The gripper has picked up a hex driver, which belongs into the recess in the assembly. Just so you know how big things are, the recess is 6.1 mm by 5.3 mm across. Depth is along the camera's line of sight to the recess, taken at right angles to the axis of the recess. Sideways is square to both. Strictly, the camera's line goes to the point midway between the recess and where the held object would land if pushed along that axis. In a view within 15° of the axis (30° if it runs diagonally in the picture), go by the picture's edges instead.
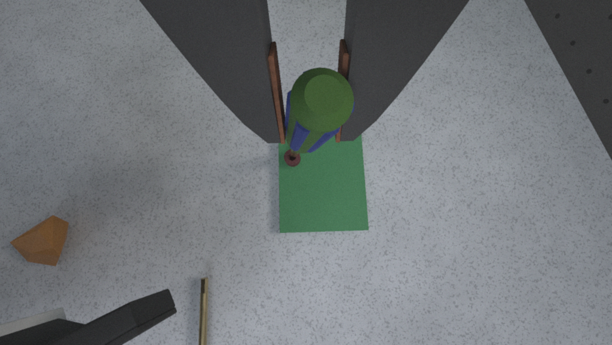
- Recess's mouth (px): (291, 156)
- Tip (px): (293, 153)
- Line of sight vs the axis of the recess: 15°
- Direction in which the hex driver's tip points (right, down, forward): [-0.10, 0.02, 0.99]
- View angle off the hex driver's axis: 7°
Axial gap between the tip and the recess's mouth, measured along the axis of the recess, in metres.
Hard to tell at this size: about 0.0000 to 0.0090 m. A closer look would settle it.
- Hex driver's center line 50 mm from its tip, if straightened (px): (284, 131)
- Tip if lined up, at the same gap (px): (291, 156)
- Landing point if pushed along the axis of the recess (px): (293, 154)
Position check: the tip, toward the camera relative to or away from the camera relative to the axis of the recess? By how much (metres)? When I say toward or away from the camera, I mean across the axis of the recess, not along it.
Away, 0.0010 m
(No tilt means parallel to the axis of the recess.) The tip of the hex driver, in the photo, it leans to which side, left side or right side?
left
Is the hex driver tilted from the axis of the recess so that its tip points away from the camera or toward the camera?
Away
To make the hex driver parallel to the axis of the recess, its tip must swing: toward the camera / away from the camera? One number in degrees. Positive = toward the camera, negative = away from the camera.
11
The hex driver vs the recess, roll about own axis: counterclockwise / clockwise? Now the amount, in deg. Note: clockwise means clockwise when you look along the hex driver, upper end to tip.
Can't tell exactly from this view: probably between 1° clockwise and 33° counterclockwise. I'd look again from closer, or from another side.
